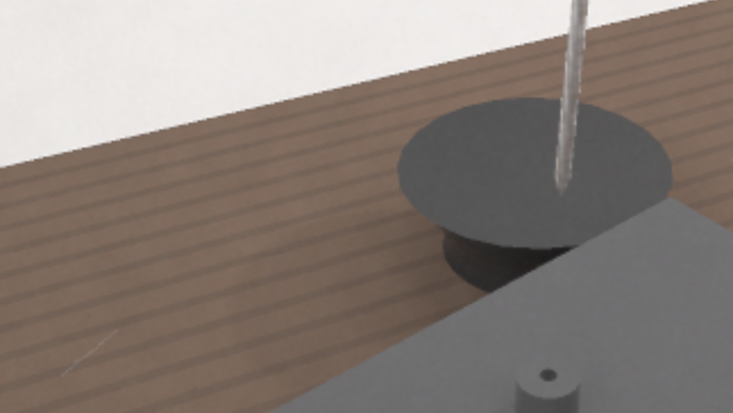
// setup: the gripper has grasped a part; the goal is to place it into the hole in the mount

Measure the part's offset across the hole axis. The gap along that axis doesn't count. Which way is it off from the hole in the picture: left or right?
Right
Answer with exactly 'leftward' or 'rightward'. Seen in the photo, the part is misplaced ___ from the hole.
rightward
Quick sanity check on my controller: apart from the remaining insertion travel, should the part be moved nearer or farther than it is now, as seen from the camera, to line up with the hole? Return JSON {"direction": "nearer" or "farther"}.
{"direction": "nearer"}
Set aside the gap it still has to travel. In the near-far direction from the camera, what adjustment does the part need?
Move it nearer the camera.
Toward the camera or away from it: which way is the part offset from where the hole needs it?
Away
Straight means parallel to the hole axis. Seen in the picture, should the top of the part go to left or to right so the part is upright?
left
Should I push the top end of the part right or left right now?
Left
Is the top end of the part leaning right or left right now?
Right
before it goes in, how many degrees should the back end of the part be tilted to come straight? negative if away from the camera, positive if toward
+2°
